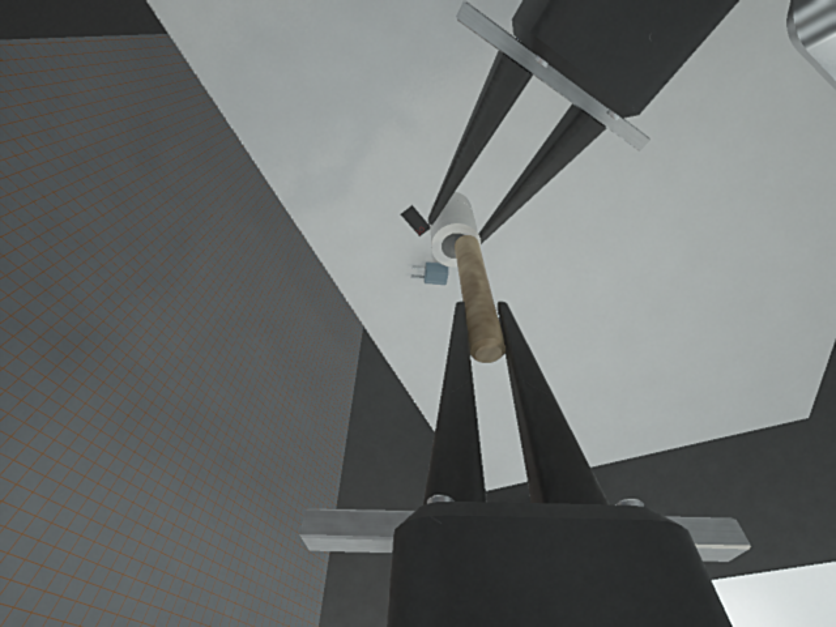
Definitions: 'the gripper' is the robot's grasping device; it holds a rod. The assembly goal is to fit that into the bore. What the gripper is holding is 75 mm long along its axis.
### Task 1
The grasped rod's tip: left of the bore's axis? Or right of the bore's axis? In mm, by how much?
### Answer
5.3 mm right

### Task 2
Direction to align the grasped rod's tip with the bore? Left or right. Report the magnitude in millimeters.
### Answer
5.3 mm left

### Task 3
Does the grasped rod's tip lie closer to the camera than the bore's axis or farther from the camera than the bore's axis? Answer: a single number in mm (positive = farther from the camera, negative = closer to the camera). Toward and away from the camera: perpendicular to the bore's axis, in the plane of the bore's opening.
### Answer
-1.1

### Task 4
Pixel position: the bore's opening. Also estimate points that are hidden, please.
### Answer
(455, 246)

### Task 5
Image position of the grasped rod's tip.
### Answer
(466, 244)

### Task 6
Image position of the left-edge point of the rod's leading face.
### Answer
(457, 246)

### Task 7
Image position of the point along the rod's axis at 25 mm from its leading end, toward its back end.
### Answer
(472, 272)

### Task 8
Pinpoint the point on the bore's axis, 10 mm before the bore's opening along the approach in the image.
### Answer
(457, 256)

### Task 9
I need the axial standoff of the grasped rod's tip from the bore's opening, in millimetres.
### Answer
2.3

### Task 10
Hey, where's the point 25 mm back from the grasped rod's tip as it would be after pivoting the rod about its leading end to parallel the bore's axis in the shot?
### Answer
(472, 272)

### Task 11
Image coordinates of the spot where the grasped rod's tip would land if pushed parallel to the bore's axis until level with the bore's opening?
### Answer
(466, 242)

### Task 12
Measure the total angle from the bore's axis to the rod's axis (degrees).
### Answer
0
